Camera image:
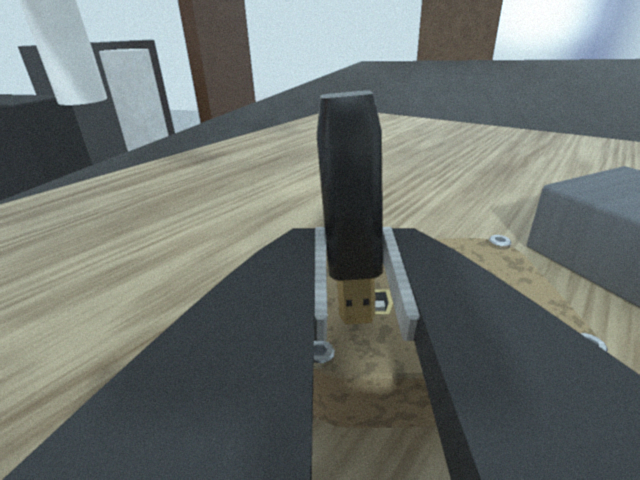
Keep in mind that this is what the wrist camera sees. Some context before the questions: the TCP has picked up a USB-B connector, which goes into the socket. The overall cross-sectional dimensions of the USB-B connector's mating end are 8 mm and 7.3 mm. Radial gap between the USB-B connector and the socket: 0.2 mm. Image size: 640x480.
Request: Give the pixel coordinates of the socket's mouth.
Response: (371, 301)
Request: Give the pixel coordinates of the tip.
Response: (357, 314)
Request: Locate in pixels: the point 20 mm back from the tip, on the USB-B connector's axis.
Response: (353, 232)
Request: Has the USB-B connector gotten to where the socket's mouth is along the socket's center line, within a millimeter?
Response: No
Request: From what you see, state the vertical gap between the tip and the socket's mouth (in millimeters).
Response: 4.4 mm
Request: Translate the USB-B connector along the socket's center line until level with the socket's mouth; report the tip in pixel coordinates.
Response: (356, 328)
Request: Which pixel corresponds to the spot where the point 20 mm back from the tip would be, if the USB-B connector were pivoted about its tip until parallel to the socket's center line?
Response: (359, 235)
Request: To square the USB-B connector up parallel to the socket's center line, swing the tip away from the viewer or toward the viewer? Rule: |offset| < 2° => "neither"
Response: Away
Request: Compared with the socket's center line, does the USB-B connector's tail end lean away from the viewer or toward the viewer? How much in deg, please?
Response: Away, 4°
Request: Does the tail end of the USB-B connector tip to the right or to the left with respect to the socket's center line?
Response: Left
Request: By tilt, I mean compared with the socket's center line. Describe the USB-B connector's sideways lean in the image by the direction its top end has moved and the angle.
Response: Left, 4°
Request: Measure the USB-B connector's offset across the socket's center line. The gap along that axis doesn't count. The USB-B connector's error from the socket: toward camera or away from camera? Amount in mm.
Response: Toward camera, 10.0 mm.
